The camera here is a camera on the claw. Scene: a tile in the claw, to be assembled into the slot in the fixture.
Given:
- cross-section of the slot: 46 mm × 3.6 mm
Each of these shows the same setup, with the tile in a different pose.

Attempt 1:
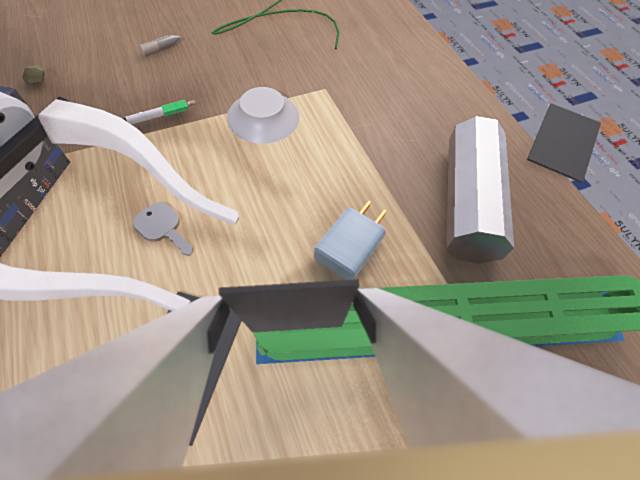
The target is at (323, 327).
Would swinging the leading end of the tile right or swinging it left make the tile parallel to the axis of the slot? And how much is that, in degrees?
1.9 degrees left
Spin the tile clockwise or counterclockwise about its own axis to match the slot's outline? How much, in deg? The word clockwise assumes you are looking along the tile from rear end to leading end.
0.0 degrees

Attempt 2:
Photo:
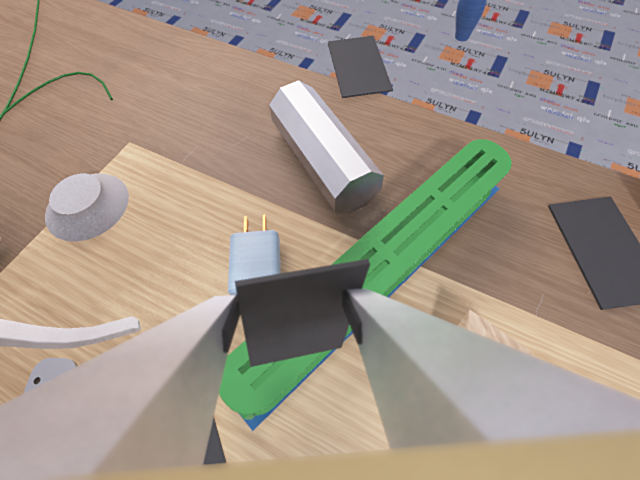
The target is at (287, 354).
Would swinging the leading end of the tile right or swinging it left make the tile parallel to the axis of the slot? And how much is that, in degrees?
2.6 degrees right
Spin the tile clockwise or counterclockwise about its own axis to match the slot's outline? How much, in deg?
30.2 degrees counterclockwise

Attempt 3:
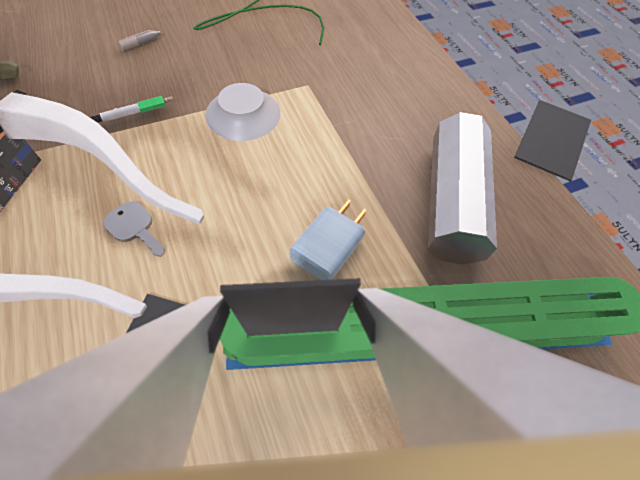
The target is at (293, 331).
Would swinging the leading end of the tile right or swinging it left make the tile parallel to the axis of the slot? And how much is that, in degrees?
0.0 degrees
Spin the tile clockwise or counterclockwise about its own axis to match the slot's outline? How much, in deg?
0.0 degrees

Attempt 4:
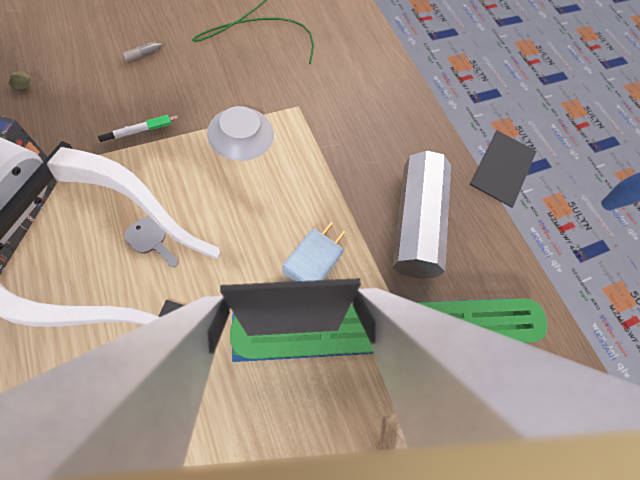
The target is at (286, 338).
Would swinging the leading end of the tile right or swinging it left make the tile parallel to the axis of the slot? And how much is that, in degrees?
4.2 degrees left
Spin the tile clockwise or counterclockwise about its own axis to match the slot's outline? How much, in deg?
0.0 degrees

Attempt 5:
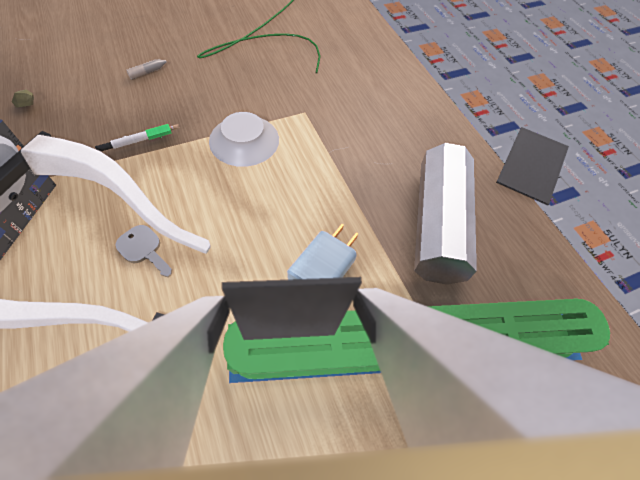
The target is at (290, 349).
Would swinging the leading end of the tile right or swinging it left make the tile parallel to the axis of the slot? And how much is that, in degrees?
1.3 degrees right
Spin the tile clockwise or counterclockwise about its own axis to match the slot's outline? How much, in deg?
0.0 degrees

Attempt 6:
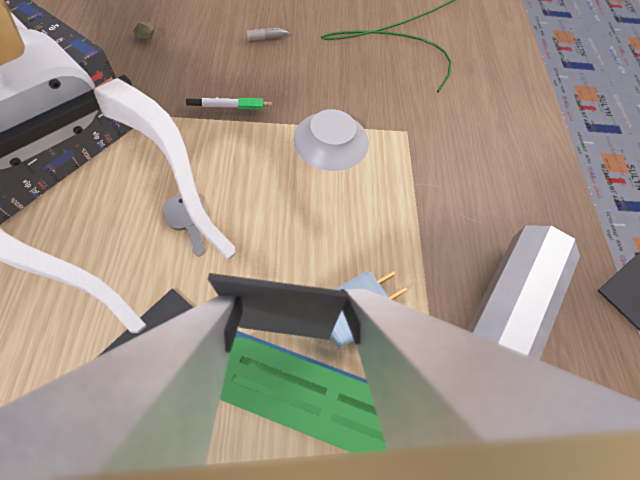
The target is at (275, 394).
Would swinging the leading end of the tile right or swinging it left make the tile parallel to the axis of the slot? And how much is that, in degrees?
1.0 degrees right
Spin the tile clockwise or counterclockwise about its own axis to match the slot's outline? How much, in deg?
12.8 degrees clockwise

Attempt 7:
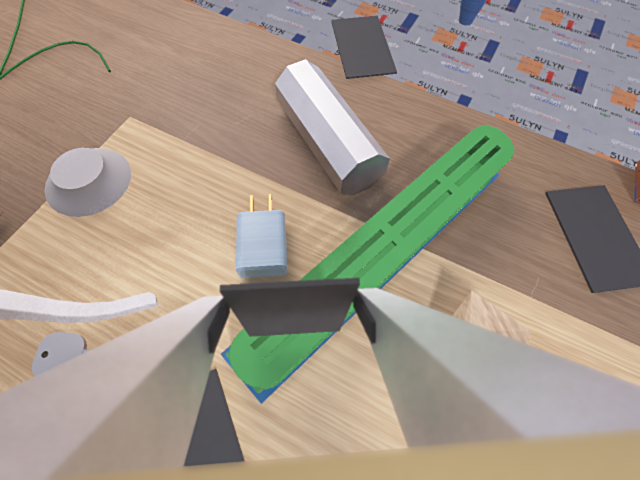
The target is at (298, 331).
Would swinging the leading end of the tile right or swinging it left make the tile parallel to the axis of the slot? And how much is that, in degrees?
2.5 degrees left
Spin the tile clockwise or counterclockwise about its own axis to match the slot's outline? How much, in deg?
39.5 degrees counterclockwise
